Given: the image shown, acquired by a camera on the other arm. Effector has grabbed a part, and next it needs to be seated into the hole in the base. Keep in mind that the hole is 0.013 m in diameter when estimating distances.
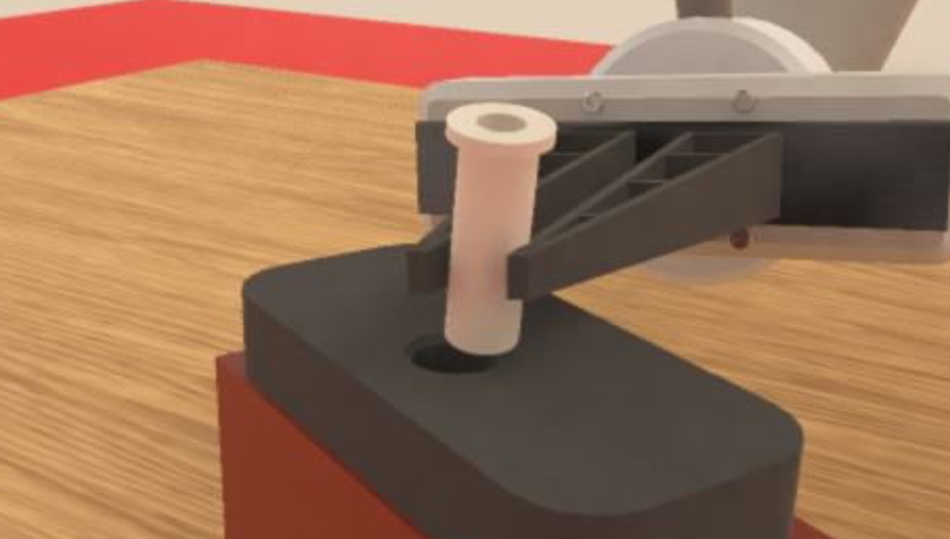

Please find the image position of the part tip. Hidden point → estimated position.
x=481, y=334
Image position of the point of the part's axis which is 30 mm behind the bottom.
x=499, y=143
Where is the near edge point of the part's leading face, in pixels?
x=481, y=354
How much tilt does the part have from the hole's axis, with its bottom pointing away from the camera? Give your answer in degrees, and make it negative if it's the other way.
8
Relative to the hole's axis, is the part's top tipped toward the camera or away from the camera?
Toward
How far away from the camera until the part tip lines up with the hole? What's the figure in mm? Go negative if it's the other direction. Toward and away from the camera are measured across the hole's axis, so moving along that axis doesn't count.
2
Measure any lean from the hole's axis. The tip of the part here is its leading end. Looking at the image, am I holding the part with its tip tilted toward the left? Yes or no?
Yes
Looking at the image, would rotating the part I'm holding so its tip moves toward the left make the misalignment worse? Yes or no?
Yes
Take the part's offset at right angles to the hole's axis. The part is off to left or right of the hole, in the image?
Right
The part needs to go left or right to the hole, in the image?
Left
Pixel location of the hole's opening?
x=455, y=352
